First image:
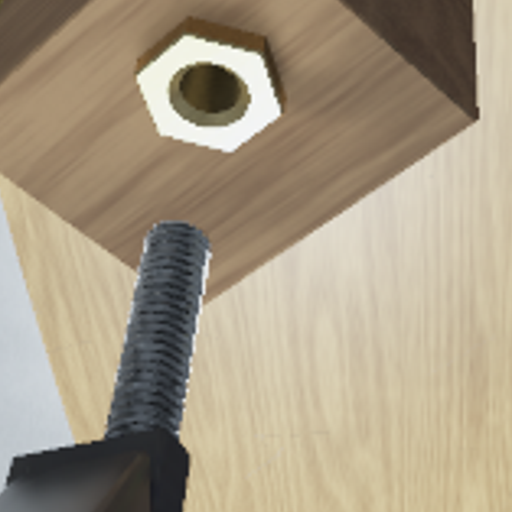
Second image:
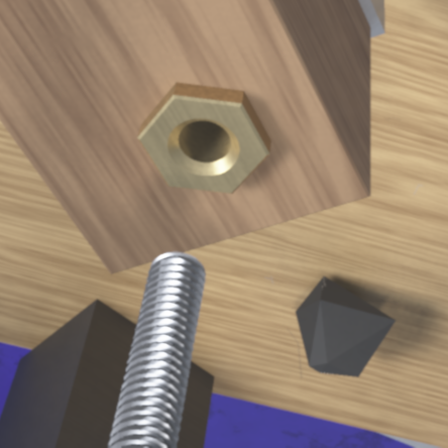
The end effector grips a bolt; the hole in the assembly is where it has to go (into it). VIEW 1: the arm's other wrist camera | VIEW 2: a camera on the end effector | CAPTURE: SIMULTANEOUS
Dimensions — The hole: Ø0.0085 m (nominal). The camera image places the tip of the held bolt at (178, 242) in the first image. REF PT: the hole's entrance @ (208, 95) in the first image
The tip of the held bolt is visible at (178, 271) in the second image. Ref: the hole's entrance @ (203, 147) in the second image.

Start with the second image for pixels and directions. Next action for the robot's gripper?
It's lined up and straight, so push it straight in.
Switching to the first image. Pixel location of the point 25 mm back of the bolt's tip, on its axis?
(148, 404)
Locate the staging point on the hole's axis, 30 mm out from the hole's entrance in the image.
(176, 250)
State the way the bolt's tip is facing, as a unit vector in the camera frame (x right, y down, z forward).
[-0.01, -0.59, 0.81]
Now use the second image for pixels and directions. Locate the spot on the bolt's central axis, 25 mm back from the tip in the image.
(149, 414)
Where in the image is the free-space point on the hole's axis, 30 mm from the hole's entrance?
(176, 277)
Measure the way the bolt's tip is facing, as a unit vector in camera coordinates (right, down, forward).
[0.00, -0.59, 0.80]
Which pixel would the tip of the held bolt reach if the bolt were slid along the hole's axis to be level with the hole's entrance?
(203, 147)
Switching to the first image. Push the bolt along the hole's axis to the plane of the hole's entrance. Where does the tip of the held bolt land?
(209, 95)
